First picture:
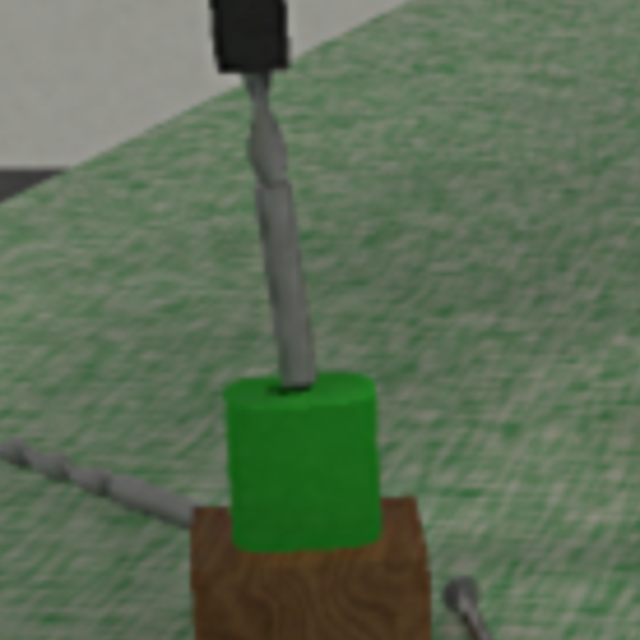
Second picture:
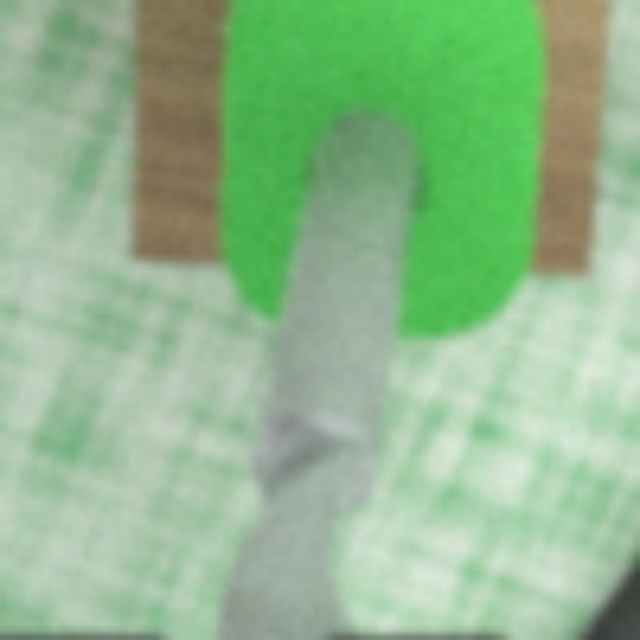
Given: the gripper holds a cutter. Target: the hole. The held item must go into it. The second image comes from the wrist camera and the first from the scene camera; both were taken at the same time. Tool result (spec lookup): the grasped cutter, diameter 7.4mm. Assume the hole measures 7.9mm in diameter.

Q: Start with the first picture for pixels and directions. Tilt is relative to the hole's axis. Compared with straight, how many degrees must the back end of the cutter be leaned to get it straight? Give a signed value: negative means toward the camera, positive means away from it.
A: -5°
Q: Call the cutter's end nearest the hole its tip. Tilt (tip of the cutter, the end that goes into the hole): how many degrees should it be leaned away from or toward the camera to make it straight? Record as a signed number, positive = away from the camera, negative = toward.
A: 5°
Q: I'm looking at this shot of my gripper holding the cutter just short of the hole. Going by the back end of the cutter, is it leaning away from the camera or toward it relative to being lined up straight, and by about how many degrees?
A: Away from the camera, 5°
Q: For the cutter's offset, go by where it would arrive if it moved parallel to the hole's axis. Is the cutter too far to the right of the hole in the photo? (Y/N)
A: Y
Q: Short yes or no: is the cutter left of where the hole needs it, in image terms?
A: No
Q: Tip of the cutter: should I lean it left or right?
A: Left.
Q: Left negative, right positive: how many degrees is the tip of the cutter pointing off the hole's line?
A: 5°
